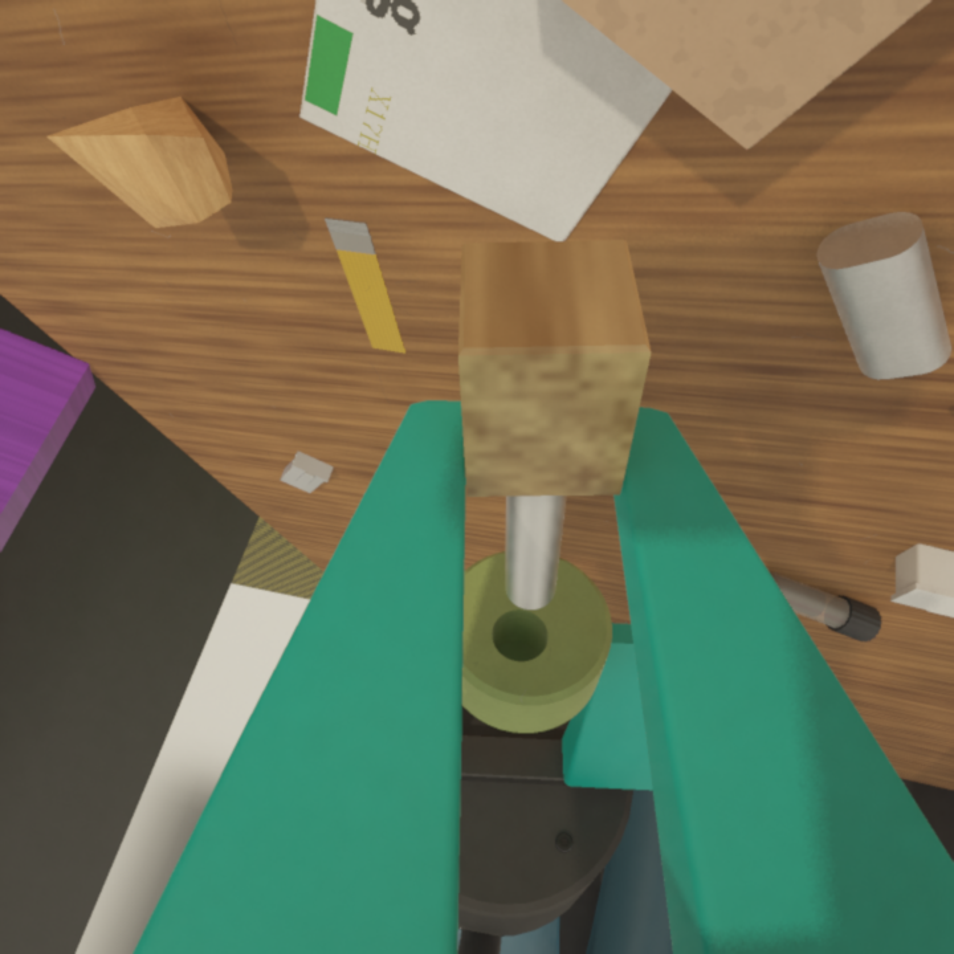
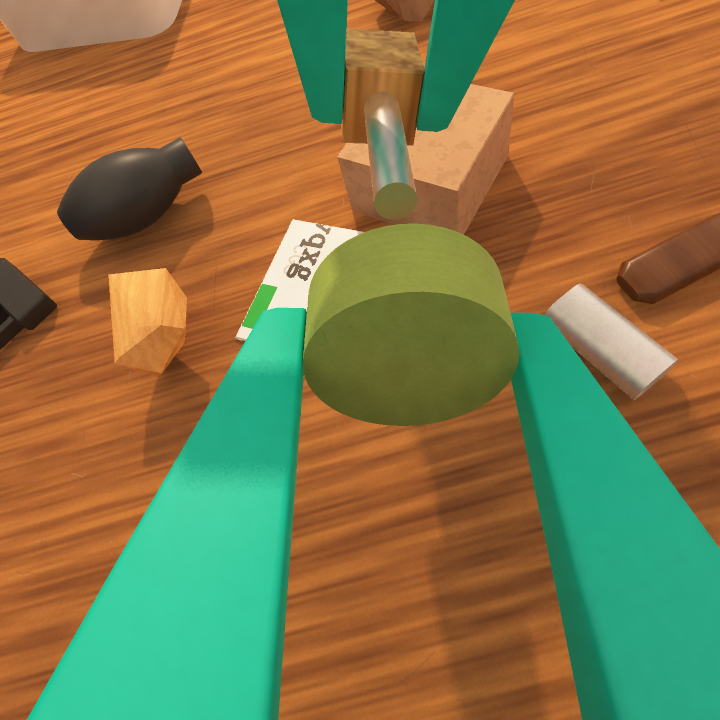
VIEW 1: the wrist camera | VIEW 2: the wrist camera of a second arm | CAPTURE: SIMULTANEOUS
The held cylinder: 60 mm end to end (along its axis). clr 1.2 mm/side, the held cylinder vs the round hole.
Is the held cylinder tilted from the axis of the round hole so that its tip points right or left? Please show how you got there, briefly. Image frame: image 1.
Tip at [530, 586]
50 mm back along its center line: [544, 365]
If it were straight, that would be at [563, 365]
The difference has a component of 19.4 px left
At about 8.92 px/mm, that's 19.4 / 8.92 = 2.2 mm
Its rear end leans asin(2.2 / 50) = 3° that way, so its tip points right
Answer: right
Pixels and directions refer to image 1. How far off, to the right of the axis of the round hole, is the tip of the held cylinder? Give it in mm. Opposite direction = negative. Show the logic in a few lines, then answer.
Tip at [530, 586], round hole at [520, 635]
Gap along the axis ≈ 21.4 mm
Pushed straight in, it lands at [522, 642]
Its miss has a component of 3.1 px right
Scale that way ≈ 5.22 px/mm
Offset = 3.1 / 5.22 = 0.6 mm
Answer: 0.6
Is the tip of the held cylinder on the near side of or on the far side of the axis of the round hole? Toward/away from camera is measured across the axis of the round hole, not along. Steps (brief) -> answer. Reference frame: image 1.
Image 1: tip at [530, 586], round hole at [520, 635]
Image 2: tip at [395, 201], round hole at [398, 282]
Let g be the gap along the axis, d the offset away from image 1's camera, and s the offset to the right in image 1
s ≈ 0.6 mm
In image 1 it looks 8.1 mm out along the axis: 0.44 g + 0.9 d = 8.1
In image 2 it looks 15.6 mm out along the axis: 0.68 g - 0.73 d - 0.01 s = 15.6
Solving: g = 21.4 mm, d = -1.5 mm
Answer: near side
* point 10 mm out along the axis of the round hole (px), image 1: [523, 610]
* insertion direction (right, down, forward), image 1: [-0.02, 0.62, 0.78]
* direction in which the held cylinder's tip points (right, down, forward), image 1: [0.03, 0.62, 0.78]
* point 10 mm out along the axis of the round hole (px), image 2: [395, 245]
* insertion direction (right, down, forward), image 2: [0.00, 0.78, -0.63]
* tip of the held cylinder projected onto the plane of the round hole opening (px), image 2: [401, 276]
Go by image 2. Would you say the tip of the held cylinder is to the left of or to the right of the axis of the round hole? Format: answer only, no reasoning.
right
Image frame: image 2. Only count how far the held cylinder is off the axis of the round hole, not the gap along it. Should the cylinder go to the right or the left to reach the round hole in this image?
The left
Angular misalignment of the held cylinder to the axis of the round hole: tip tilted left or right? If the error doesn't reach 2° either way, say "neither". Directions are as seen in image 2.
right
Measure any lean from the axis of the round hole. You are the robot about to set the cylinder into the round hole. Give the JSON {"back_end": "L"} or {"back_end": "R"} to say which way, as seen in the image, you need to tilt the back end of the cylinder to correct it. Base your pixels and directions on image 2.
{"back_end": "R"}
